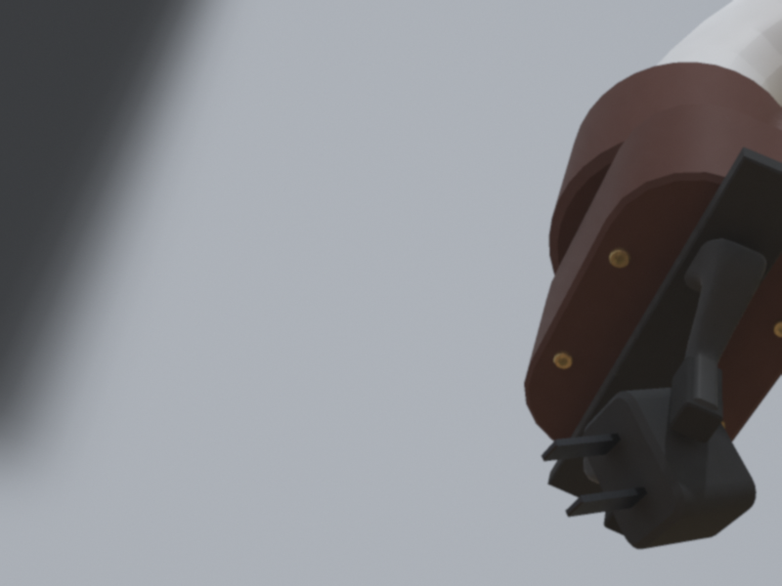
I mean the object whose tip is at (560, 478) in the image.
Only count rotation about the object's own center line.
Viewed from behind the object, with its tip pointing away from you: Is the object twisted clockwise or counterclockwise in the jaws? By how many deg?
11° counterclockwise
